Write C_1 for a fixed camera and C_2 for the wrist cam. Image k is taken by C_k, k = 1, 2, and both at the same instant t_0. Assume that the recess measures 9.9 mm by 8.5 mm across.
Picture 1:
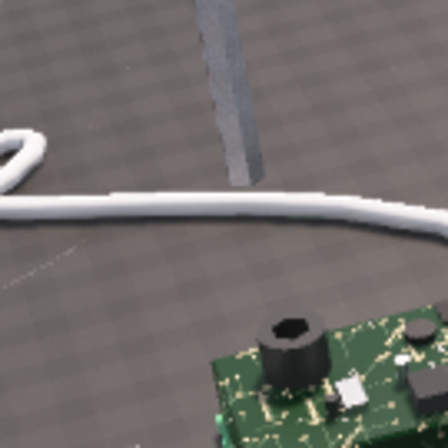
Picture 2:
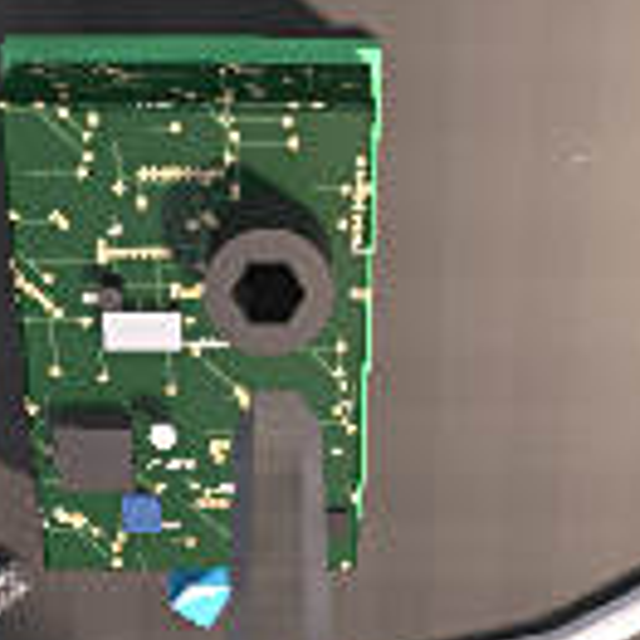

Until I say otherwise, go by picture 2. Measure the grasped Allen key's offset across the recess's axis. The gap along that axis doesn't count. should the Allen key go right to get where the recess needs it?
no
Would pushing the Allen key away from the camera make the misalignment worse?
No
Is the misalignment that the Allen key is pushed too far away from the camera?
No
